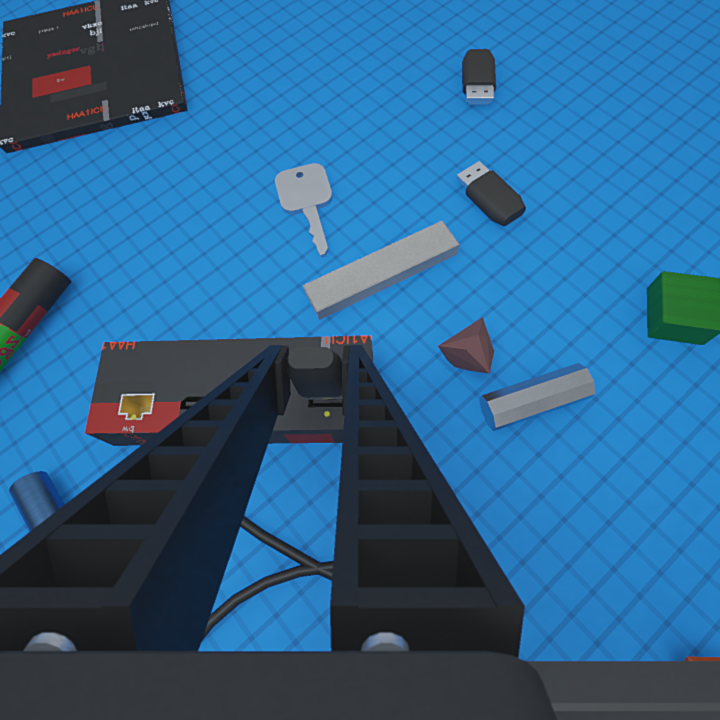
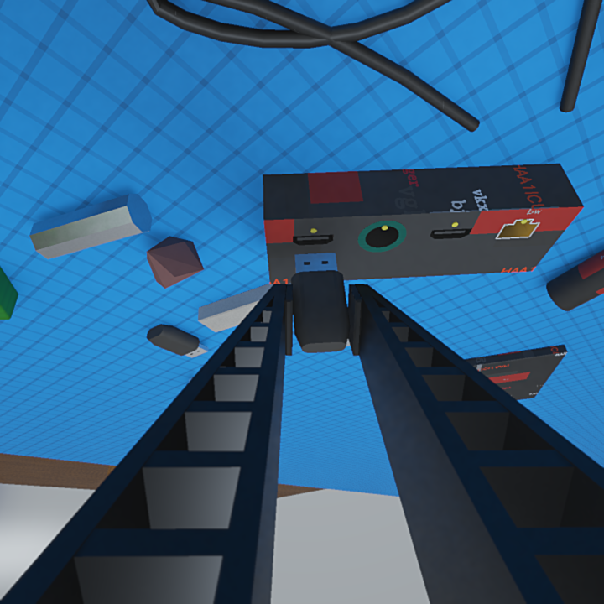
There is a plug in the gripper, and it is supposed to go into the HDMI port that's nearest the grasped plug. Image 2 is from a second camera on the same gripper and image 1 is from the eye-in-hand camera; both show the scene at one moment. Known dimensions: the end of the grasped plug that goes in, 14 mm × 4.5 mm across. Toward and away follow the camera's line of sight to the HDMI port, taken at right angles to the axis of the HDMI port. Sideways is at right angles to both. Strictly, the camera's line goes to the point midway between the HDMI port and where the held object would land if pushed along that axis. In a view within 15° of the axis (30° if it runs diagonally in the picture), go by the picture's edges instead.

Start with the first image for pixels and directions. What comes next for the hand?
It's lined up and straight, so push it straight in.
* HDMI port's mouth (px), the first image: (327, 400)
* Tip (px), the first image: (325, 393)
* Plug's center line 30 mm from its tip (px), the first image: (313, 363)
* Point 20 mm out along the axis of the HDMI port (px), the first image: (320, 383)
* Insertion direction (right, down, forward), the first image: [0.06, 0.38, 0.92]
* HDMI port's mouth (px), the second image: (313, 240)
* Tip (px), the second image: (314, 257)
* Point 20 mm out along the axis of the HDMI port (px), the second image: (317, 286)
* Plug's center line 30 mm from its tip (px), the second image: (322, 332)
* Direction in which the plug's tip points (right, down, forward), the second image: [-0.07, -0.85, 0.52]
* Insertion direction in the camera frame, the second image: [-0.07, -0.85, 0.52]
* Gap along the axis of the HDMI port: 7 mm
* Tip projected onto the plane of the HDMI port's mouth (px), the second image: (313, 240)
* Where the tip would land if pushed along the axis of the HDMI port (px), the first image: (327, 399)
